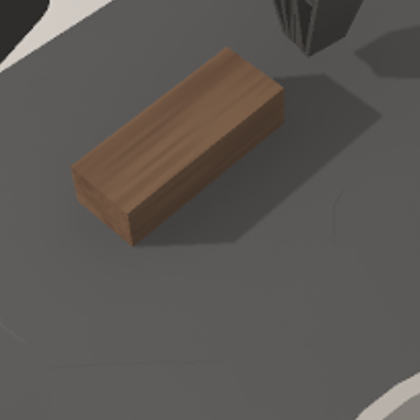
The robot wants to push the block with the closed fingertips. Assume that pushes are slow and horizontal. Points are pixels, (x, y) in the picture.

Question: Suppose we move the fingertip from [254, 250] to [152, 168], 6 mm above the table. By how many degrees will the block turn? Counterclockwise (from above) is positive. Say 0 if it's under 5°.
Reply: -29
